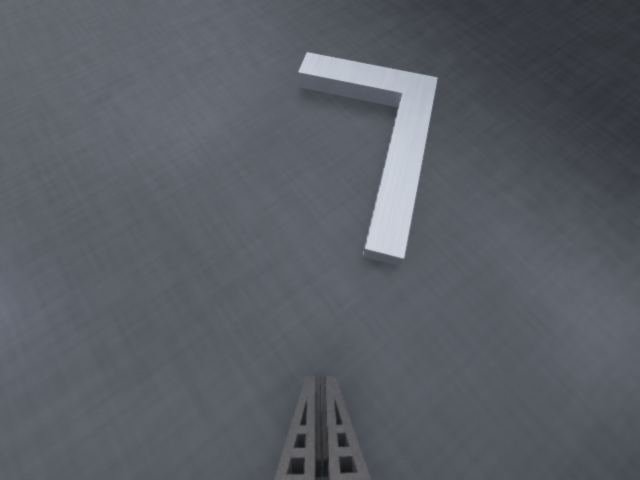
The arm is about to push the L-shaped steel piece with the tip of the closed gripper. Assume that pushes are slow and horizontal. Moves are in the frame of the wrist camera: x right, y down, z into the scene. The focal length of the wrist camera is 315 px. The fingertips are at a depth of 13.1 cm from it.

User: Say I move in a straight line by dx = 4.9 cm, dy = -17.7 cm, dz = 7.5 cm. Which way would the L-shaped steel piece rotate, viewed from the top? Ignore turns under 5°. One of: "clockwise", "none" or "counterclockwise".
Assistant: none

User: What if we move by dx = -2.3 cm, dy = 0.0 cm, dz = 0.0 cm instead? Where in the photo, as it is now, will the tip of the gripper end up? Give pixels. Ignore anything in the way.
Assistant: [264, 383]
